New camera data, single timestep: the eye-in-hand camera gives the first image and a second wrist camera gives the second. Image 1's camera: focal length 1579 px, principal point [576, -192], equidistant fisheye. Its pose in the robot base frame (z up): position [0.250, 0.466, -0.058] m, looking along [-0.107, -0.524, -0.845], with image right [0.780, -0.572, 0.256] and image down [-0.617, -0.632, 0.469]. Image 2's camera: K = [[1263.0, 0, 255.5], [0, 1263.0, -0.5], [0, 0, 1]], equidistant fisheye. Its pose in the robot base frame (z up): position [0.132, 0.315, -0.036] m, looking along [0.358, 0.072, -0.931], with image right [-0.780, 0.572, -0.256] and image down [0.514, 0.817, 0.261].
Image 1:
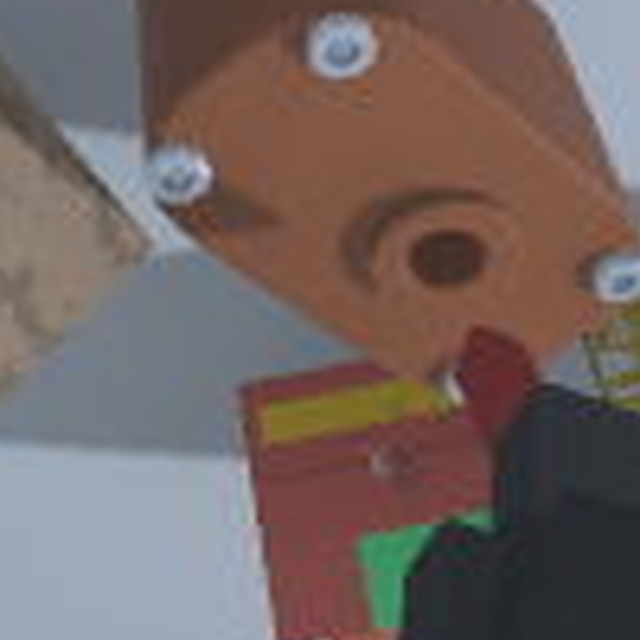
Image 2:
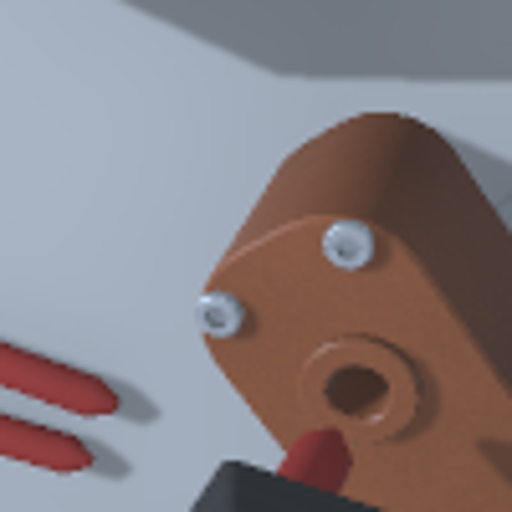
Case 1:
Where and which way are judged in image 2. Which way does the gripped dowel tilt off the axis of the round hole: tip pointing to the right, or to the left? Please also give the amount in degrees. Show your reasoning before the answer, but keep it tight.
Tip at [333, 435]
10 mm back along its center line: [304, 487]
If it were straight, that would be at [314, 487]
The difference has a component of 8.7 px to the left
At about 9.32 px/mm, that's 8.7 / 9.32 = 0.9 mm
Its back end leans asin(0.9 / 10) = 5° that way, so its tip points to the right
Answer: right, 5°
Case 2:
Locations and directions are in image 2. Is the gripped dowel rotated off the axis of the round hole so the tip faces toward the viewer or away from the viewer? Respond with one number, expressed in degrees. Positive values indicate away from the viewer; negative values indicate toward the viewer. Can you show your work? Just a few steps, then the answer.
Tip at [333, 435]
10 mm back along its center line: [304, 487]
If it were straight, that would be at [314, 487]
The difference has a component of 3.6 px away from the viewer
At about 7.1 px/mm, that's 3.6 / 7.1 = 0.5 mm
Its back end leans asin(0.5 / 10) = 3° that way, so its tip points toward the viewer
Answer: -3
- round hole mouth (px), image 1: [445, 261]
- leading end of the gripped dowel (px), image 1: [478, 334]
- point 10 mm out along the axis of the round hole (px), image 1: [467, 337]
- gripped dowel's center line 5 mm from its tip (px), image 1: [496, 373]
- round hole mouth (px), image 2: [358, 394]
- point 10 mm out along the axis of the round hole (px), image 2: [341, 441]
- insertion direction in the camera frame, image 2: [0.26, -0.26, 0.93]
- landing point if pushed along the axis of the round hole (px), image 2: [349, 391]
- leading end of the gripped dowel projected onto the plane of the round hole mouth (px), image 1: [456, 262]
